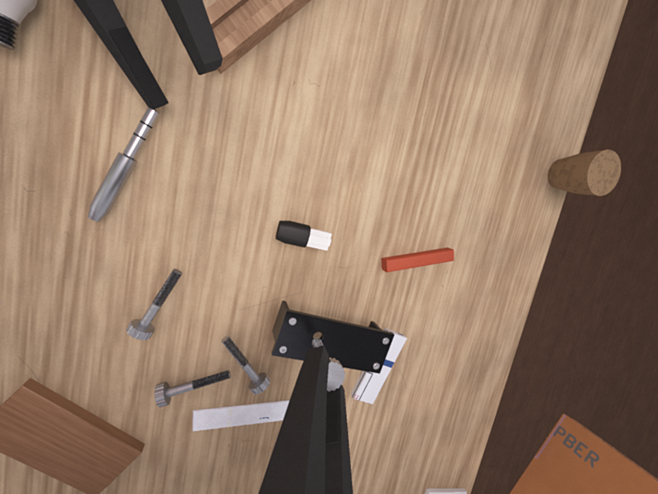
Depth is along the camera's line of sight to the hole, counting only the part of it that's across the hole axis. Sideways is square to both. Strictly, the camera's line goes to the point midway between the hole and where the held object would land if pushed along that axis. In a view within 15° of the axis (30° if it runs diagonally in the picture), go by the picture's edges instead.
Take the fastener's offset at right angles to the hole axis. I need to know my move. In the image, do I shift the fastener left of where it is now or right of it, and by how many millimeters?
Right of it, 2.5 mm
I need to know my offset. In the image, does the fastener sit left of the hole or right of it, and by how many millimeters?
Left of it, 2.5 mm
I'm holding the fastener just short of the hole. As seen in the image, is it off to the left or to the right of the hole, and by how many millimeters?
To the left, 2.5 mm
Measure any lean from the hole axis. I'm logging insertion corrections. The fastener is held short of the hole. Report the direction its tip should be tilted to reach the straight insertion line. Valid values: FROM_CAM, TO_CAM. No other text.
TO_CAM
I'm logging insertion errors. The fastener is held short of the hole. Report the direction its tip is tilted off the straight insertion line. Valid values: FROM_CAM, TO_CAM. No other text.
FROM_CAM
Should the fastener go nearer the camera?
No
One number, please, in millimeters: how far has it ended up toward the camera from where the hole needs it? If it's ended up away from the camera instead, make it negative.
+2.0 mm
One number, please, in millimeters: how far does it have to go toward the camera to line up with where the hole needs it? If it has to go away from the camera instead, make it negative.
-2.0 mm
